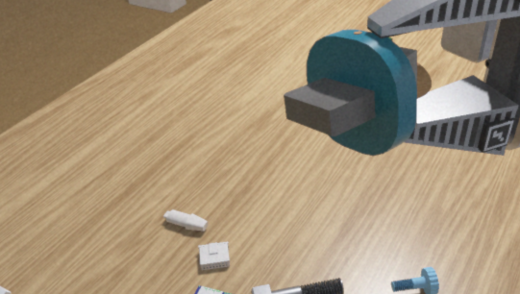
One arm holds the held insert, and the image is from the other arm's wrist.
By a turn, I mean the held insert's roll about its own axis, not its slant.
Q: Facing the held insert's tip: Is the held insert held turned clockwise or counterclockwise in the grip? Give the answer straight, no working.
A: counterclockwise

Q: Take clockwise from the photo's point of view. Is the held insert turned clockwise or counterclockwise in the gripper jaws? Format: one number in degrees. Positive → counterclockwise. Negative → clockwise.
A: 11
